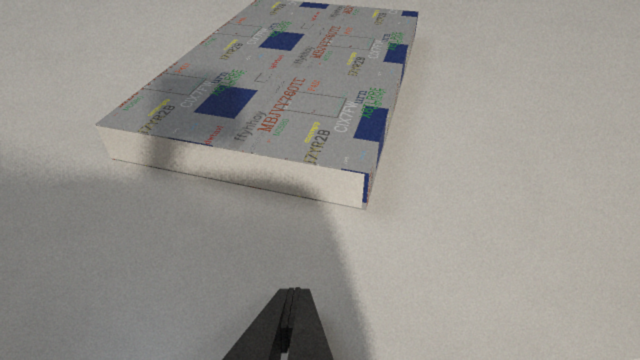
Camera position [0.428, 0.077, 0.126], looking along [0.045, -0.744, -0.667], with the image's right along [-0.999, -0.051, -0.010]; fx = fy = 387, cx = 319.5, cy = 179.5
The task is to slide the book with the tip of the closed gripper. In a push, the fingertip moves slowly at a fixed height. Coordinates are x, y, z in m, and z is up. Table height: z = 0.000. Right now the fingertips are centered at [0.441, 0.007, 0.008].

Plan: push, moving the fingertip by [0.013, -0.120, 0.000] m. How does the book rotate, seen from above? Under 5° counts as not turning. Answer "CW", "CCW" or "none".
none
